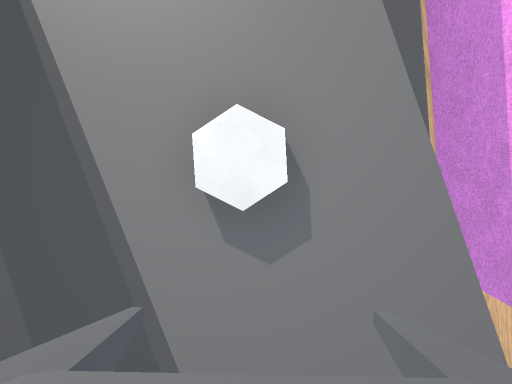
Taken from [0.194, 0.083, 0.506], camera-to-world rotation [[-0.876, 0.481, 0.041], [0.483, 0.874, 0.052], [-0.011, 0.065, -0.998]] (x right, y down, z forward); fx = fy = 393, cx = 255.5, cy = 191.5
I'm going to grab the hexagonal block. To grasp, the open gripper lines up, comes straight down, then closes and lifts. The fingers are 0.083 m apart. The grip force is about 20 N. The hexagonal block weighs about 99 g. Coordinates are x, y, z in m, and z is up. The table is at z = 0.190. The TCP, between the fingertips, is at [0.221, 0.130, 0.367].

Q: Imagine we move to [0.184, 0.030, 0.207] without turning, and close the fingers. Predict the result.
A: The fingers miss it, and close on air.

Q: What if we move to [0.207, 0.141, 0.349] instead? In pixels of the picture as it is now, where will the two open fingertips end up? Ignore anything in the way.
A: [200, 303] and [404, 306]

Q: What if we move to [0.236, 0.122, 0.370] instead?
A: [92, 316] and [327, 320]

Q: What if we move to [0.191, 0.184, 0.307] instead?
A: [279, 333] and [439, 336]

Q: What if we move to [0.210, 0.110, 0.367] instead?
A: [142, 251] and [374, 255]

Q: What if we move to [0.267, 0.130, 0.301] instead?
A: [106, 307] and [261, 310]

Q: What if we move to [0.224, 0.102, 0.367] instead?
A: [97, 252] and [328, 255]

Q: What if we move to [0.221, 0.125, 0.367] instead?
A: [137, 301] and [367, 305]
